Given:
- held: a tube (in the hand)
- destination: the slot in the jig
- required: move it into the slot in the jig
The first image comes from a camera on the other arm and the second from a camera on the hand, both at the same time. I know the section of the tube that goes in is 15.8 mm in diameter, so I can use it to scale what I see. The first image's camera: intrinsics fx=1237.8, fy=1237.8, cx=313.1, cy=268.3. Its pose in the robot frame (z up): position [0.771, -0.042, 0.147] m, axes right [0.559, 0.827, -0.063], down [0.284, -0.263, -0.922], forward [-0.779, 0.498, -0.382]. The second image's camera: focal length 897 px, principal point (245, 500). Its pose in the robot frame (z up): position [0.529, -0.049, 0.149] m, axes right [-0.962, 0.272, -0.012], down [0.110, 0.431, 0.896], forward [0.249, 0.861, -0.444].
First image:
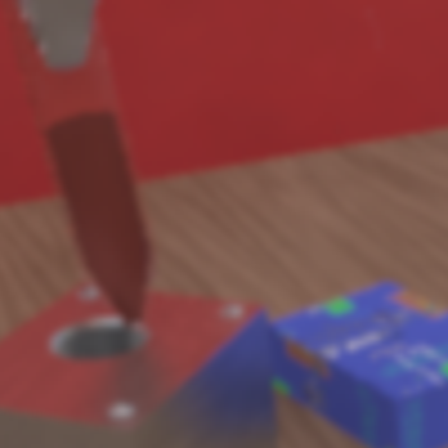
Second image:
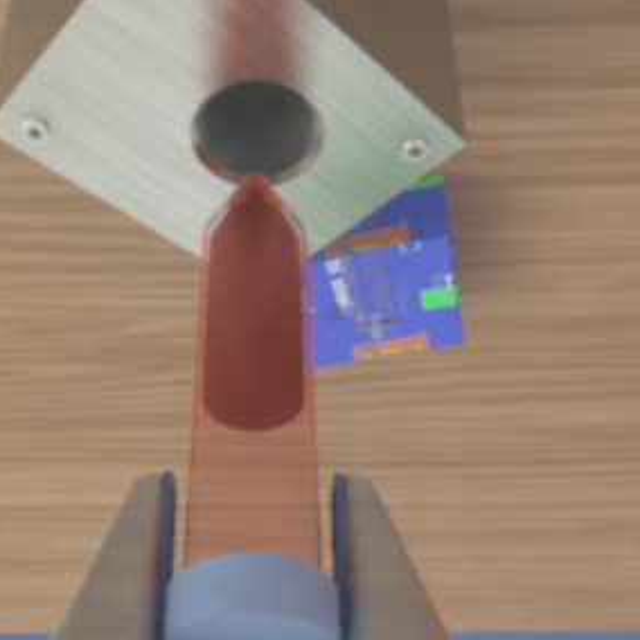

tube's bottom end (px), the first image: (136, 324)
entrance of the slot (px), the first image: (100, 338)
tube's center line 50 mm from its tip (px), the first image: (71, 90)
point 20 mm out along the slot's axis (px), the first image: (87, 246)
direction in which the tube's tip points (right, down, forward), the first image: [0.18, 0.89, 0.41]
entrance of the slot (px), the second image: (257, 136)
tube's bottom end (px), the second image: (254, 184)
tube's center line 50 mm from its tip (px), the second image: (253, 439)
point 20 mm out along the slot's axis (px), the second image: (256, 239)
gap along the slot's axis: 2 mm
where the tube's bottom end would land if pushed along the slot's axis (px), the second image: (254, 175)
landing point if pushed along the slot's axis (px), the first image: (137, 331)
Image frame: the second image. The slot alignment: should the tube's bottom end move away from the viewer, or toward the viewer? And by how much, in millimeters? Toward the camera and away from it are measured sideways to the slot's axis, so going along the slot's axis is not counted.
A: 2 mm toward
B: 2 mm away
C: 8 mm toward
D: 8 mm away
C
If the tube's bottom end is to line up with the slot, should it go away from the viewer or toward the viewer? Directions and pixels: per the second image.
toward
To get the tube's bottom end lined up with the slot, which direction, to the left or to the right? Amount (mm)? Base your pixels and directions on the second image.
0 mm
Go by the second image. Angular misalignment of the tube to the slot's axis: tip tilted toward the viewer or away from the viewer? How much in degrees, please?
away, 7.3°
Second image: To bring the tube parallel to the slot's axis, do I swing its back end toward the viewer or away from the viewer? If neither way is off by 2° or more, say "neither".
away
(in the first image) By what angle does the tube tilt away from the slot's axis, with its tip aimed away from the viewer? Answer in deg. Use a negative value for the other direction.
0.7
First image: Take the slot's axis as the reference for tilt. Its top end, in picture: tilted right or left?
left
